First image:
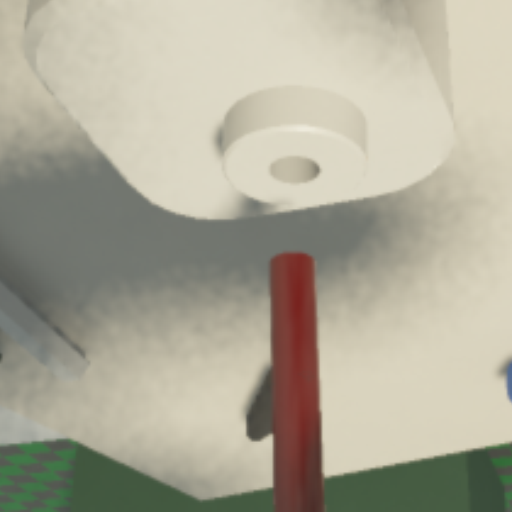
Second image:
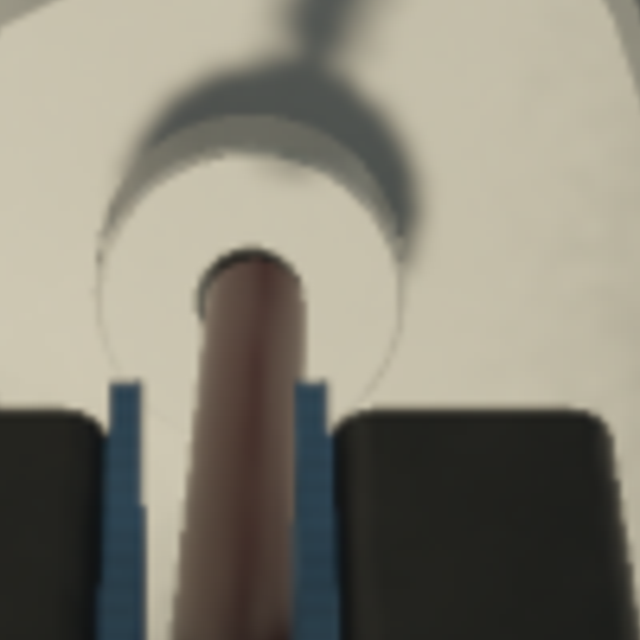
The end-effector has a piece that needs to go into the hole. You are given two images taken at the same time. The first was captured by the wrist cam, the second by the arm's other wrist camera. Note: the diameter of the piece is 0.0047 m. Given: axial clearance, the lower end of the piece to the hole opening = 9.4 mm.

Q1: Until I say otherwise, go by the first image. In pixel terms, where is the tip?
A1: (292, 262)
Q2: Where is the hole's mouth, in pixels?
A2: (294, 170)
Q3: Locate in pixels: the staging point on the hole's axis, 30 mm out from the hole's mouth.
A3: (291, 445)
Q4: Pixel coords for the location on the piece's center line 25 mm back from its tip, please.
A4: (299, 501)
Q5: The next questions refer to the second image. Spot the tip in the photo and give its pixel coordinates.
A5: (255, 310)
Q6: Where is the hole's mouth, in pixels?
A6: (250, 300)
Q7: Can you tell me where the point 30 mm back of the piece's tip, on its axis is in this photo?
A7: (236, 605)
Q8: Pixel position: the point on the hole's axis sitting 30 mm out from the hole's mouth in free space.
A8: (257, 569)
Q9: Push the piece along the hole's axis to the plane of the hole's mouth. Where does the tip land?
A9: (253, 241)
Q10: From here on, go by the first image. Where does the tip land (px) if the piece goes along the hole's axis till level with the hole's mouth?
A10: (293, 185)
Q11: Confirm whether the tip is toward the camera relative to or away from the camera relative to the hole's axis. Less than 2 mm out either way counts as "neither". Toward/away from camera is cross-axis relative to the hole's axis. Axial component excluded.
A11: Away
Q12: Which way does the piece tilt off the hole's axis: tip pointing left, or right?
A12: Left
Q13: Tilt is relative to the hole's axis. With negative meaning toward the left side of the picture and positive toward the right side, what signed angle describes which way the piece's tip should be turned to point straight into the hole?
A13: +2°
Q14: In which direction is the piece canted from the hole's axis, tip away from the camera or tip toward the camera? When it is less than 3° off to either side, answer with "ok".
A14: ok
